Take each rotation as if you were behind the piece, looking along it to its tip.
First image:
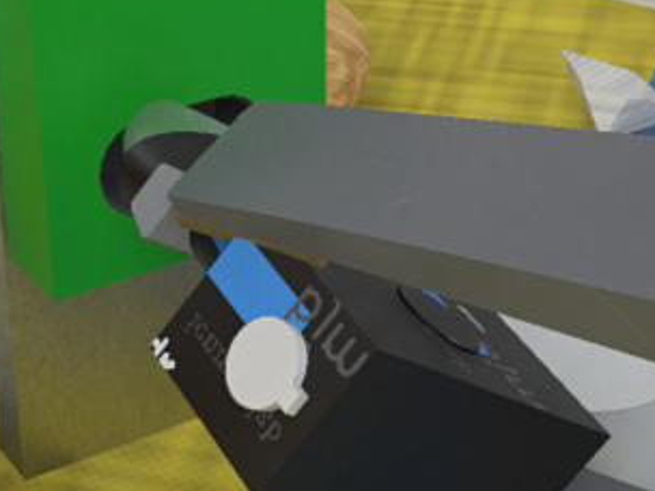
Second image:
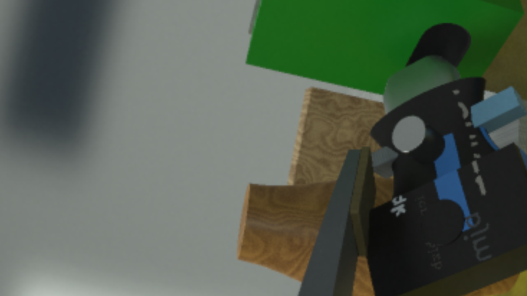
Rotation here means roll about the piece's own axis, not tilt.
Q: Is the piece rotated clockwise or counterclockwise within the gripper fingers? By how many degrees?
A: 26 degrees counterclockwise
